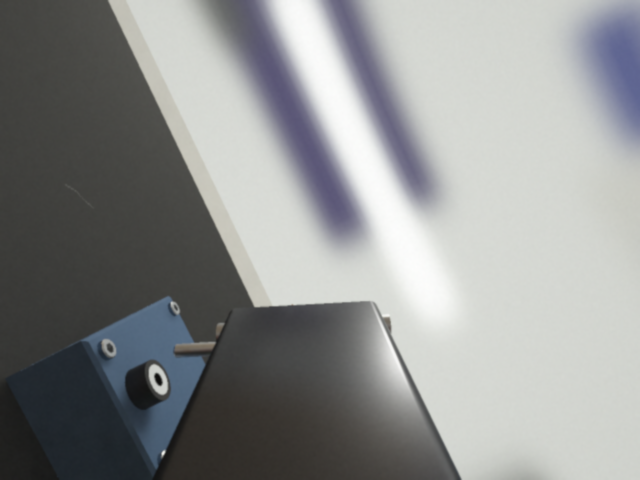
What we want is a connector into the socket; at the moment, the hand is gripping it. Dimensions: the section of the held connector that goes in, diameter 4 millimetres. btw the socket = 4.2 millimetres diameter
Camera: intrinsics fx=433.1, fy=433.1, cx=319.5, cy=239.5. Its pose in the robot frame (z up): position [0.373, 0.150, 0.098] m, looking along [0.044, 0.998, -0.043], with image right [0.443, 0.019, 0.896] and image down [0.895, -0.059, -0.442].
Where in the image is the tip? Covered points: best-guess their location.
(174, 351)
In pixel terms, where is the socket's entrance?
(158, 379)
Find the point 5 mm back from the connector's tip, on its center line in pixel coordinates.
(191, 350)
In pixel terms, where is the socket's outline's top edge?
(155, 372)
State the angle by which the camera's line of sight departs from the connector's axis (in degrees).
73
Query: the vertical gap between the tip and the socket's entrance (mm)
8
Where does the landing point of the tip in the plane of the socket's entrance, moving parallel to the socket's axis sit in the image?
(150, 362)
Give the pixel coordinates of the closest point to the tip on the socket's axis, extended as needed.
(182, 367)
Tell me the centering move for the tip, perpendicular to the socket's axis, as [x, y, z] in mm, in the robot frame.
[5.4, -0.4, 0.0]
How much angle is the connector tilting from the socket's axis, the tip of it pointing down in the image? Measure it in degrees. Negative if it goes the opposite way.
-23
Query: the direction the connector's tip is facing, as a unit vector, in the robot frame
[-0.40, -0.05, -0.92]
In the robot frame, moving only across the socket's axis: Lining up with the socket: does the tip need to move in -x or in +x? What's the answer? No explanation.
+x
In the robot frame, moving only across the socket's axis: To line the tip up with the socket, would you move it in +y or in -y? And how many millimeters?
0 mm
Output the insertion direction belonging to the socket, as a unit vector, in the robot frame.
[0.00, 0.00, -1.00]
